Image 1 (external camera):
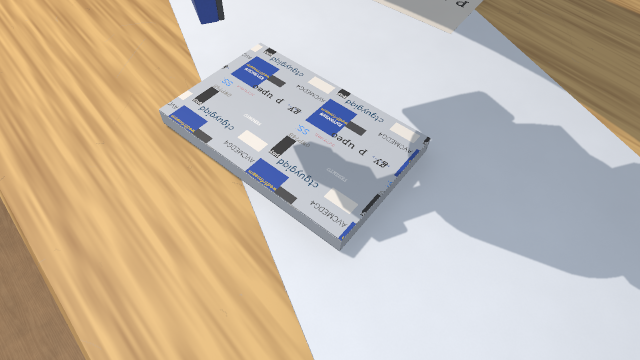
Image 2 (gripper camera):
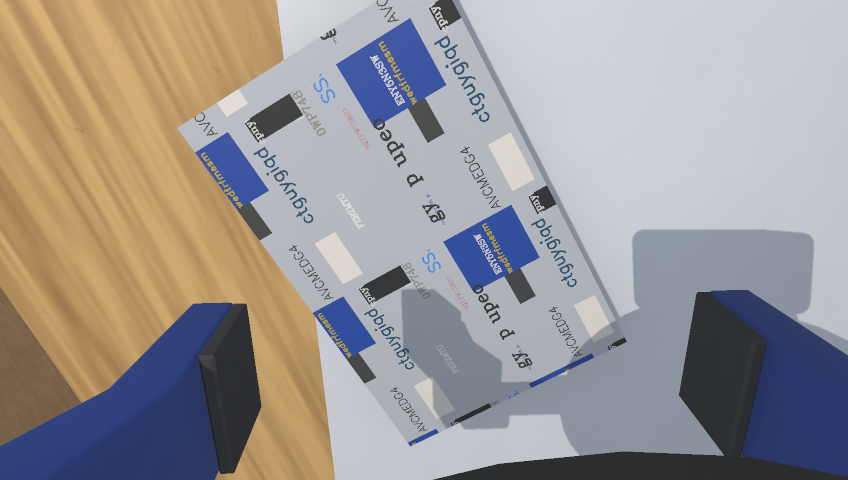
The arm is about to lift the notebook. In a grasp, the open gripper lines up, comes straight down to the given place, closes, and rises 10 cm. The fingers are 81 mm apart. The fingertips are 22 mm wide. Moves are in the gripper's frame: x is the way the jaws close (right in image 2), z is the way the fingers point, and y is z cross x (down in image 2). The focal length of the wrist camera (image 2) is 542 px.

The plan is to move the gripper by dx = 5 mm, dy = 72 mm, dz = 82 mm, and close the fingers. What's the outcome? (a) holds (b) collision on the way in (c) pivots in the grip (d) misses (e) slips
e

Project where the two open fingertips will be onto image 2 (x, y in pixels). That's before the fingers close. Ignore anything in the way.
[352, 402] and [567, 396]

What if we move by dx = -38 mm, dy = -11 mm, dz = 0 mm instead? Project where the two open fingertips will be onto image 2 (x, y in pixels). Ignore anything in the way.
[36, 307] and [489, 296]

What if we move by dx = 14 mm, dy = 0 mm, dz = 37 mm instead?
[349, 275] and [670, 267]

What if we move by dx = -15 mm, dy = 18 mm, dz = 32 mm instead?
[240, 349] and [558, 341]

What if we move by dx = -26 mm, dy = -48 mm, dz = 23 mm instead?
[122, 84] and [535, 76]

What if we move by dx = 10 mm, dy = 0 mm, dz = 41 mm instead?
[338, 268] and [650, 260]

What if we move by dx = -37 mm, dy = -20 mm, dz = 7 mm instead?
[55, 249] and [490, 239]

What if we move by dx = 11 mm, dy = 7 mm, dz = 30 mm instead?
[337, 311] and [668, 302]
